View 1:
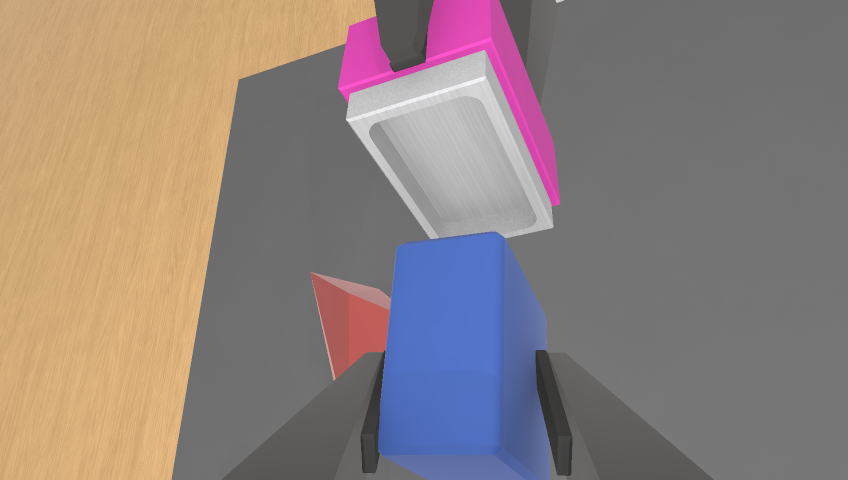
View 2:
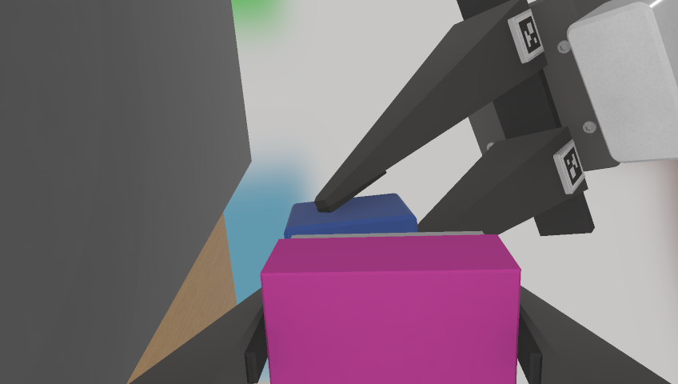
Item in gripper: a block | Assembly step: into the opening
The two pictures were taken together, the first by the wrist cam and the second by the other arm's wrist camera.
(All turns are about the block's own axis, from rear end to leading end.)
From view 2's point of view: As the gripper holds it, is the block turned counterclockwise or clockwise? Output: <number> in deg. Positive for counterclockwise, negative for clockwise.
-17.6
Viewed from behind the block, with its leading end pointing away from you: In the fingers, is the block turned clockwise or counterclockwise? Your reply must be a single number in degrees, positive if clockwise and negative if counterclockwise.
-17.6
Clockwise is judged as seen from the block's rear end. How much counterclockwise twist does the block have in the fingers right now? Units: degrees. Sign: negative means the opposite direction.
17.6
